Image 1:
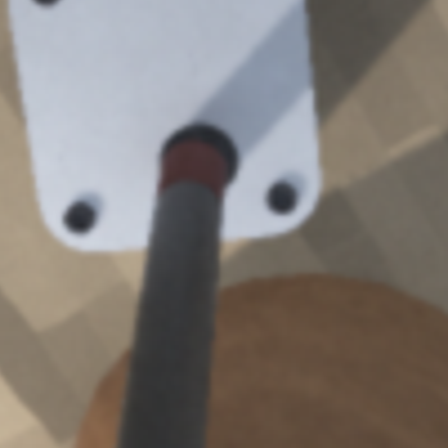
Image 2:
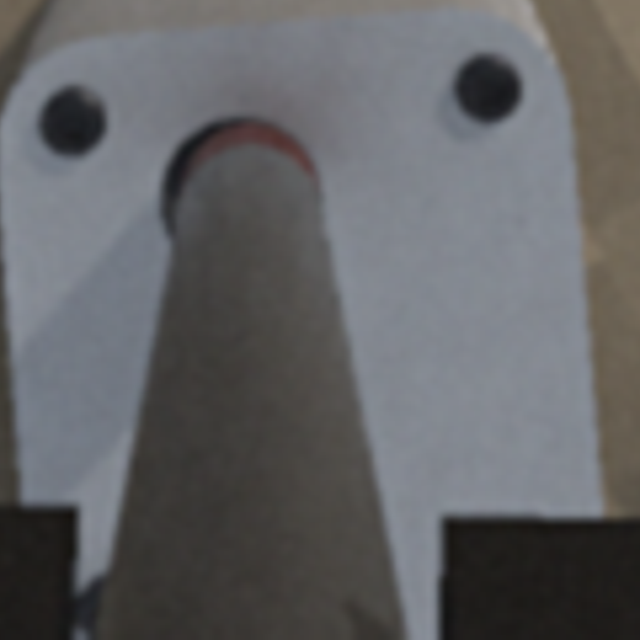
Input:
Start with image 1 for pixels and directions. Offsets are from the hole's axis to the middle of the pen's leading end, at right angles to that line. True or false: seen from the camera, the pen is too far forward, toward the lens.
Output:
False
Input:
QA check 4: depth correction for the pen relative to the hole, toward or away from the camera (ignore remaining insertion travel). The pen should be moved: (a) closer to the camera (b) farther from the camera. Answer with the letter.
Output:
a
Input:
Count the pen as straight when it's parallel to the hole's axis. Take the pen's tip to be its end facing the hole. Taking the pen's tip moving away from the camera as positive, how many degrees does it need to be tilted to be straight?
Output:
9.3°
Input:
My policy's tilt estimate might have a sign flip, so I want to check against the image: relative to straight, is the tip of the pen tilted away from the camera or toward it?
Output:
The tip is tilted toward the camera.
